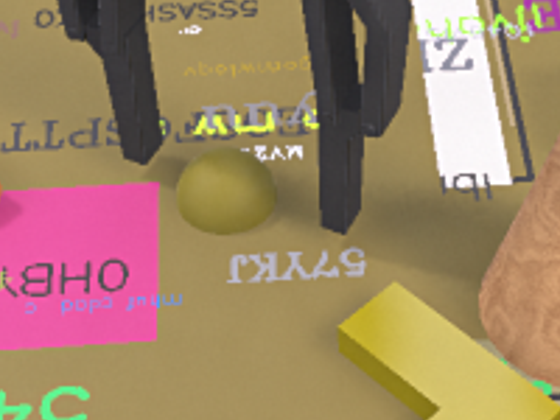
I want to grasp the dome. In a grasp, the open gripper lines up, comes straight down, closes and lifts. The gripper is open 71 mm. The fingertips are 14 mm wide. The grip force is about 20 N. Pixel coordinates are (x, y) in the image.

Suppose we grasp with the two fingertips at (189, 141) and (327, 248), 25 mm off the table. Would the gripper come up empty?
Yes
